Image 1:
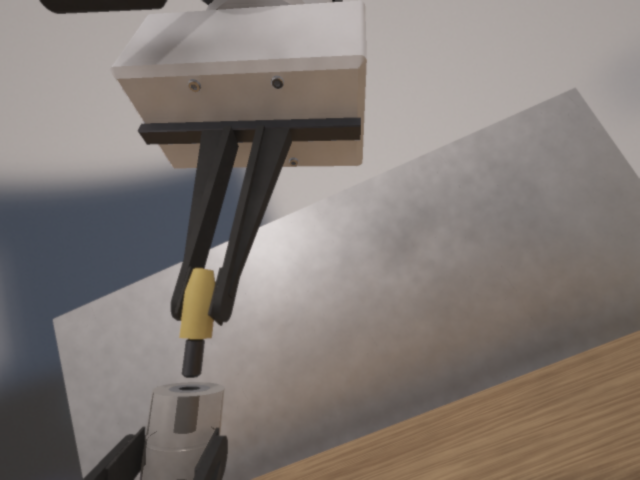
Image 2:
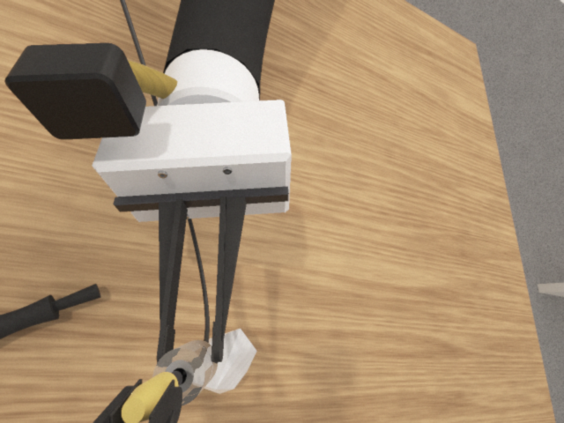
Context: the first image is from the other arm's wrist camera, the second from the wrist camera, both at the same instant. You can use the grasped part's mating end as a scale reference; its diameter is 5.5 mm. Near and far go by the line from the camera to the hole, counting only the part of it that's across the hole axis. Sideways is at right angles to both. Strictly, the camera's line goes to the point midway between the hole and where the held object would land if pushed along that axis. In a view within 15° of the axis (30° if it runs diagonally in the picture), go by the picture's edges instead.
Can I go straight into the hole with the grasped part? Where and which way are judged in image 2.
Yes. It's lined up and straight, so push it straight in.
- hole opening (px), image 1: (189, 388)
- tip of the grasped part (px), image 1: (191, 376)
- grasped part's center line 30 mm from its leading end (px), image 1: (203, 275)
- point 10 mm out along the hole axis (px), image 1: (194, 352)
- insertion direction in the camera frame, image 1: [-0.03, 0.97, -0.24]
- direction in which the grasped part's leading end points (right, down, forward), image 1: [-0.03, 0.97, -0.24]
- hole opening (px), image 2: (178, 376)
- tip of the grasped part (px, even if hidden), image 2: (175, 378)
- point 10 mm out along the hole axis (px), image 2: (168, 384)
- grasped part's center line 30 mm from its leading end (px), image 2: (136, 408)
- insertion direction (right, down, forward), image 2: [0.00, 0.29, 0.96]
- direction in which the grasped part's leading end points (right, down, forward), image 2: [0.00, 0.29, 0.96]
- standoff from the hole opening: 3.2 mm
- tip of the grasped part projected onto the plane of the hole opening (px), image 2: (178, 376)
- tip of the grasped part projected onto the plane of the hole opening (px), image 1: (189, 388)
